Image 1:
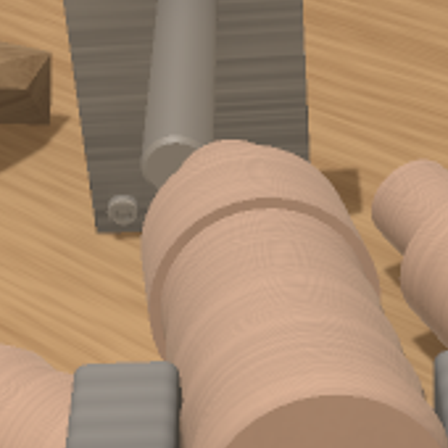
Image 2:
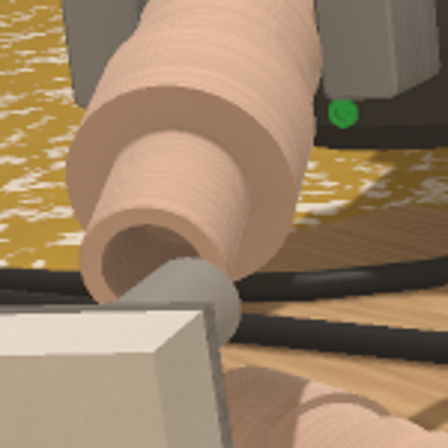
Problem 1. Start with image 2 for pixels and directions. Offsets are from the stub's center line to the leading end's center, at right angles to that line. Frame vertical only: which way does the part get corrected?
Toward the bottom

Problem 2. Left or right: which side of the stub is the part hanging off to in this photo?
left

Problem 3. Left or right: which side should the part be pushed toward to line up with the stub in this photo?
right

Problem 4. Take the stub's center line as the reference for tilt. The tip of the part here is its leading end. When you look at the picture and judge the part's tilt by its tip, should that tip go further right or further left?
The tip should go further left.

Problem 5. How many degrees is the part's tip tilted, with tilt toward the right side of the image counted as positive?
8°

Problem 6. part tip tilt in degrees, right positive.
8

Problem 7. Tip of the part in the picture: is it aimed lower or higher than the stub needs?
lower

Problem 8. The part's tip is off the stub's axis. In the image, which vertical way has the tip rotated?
Down

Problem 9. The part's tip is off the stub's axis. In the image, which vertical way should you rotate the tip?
Up
